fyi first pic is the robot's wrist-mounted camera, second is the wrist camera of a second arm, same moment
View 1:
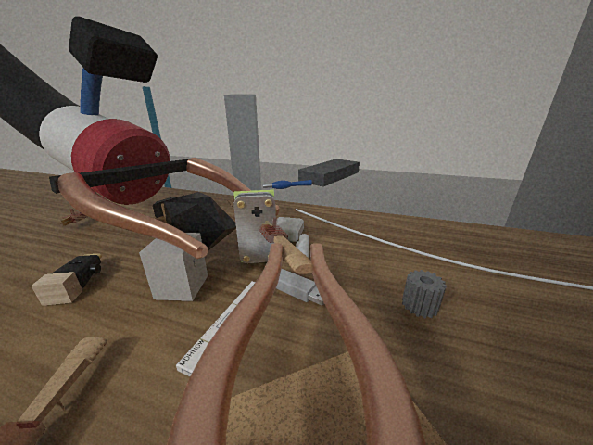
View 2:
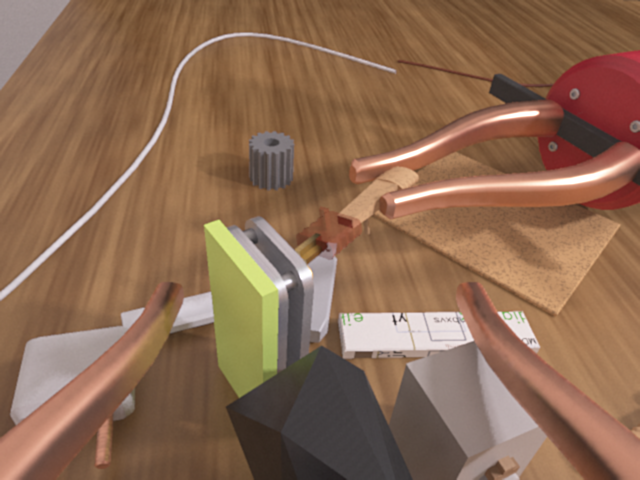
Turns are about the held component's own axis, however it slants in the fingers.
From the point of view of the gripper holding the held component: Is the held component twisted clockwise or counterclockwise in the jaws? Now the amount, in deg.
12° clockwise
